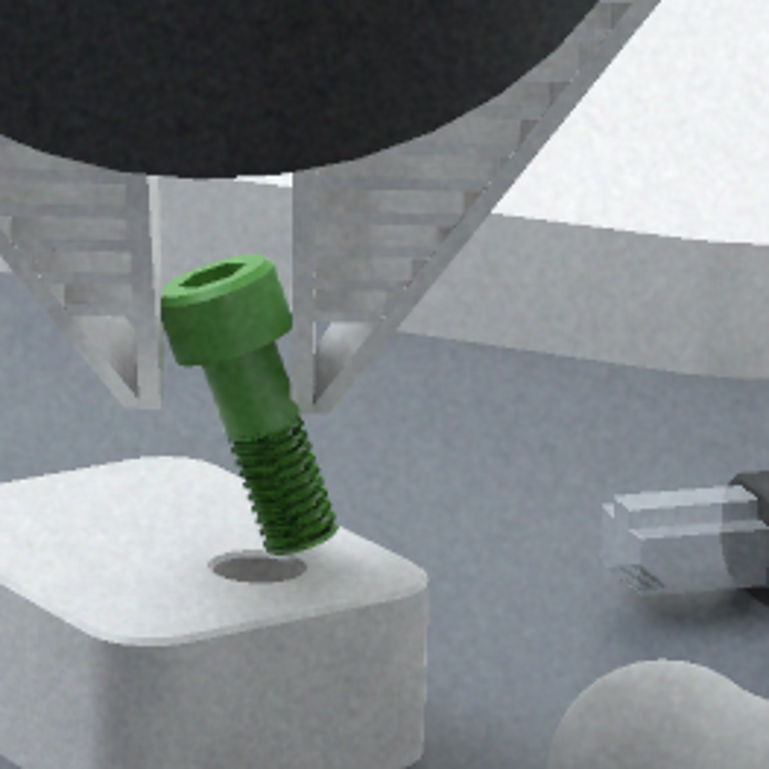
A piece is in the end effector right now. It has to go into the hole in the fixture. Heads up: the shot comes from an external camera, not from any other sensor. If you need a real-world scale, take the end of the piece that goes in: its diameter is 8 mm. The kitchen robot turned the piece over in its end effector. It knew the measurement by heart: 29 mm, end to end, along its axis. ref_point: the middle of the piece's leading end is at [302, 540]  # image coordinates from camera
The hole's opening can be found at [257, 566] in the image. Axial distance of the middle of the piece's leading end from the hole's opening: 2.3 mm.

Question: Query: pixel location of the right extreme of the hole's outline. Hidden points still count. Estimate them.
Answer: [301, 567]
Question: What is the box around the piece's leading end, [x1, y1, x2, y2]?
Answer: [266, 524, 339, 556]
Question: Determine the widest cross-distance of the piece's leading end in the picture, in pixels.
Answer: 77 px
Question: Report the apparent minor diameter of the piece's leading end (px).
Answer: 22 px
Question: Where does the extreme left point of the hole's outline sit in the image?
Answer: [213, 565]
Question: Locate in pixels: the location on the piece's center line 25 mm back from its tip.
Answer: [224, 310]
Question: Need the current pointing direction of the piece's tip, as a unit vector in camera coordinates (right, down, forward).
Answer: [0.34, 0.91, 0.22]
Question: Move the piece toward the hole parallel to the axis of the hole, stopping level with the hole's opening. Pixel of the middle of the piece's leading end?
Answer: [302, 561]
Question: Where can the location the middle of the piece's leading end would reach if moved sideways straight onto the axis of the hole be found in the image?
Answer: [257, 544]
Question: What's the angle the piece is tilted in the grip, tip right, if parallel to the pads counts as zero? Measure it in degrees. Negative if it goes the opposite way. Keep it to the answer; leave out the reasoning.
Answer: +19
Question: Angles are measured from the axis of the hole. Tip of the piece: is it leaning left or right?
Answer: Right.
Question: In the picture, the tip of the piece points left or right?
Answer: right
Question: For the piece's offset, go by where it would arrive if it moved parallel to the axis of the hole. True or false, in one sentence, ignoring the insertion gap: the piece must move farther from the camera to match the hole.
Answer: False, it must not move farther from the camera.
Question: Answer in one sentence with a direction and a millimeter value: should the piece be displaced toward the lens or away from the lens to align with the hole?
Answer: It should be displaced 2 mm toward the lens.
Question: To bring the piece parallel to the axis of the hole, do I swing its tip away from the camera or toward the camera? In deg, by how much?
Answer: Away, 2°
